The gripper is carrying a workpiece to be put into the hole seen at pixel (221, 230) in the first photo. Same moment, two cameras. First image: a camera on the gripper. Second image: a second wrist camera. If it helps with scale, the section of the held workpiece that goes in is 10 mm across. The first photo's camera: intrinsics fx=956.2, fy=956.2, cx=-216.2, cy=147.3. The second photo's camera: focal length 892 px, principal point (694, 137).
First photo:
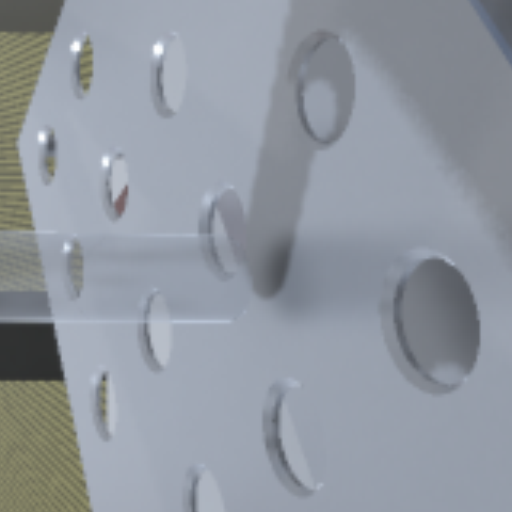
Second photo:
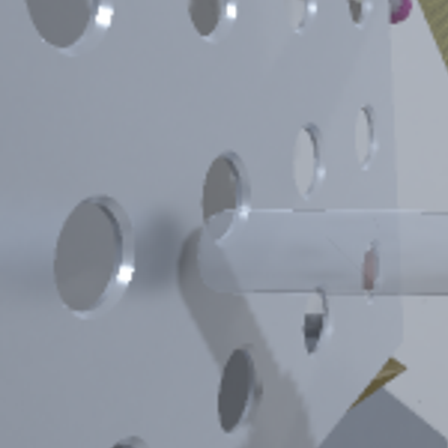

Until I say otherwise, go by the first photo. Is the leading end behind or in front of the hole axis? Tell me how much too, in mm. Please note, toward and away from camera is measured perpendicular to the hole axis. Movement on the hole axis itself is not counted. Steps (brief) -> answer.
The first photo: leading end at (232, 278), hole at (221, 230)
The second photo: leading end at (217, 250), hole at (227, 198)
Let g be the gap along the axis, d the offset away from the first photo's camera, and s the offset downward in the first photo
s ≈ 5.6 mm
In the first photo it looks -1.0 mm out along the axis: 0.9 g + 0.43 d - 0.01 s = -1.0
In the second photo it looks 6.2 mm across the axis (down is positive): -0.95 d - 0.32 s = 6.2
Solving: g = 3.0 mm, d = -8.4 mm
=> 8.4 mm in front
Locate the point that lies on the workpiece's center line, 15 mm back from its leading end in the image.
(102, 277)
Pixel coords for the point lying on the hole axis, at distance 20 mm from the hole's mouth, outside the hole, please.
(61, 230)
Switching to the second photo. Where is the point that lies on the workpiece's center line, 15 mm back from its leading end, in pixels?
(344, 252)
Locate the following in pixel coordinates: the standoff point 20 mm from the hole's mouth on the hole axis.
(383, 199)
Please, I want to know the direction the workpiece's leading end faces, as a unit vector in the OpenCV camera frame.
[-1.00, -0.01, -0.02]
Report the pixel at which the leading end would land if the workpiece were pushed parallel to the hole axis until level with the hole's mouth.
(191, 250)
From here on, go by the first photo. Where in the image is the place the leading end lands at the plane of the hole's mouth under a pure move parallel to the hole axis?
(259, 278)
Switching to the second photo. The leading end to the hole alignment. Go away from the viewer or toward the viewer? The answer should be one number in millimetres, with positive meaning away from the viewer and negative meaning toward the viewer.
7.9
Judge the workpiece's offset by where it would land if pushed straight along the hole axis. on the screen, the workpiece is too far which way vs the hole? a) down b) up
a
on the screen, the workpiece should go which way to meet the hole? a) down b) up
b
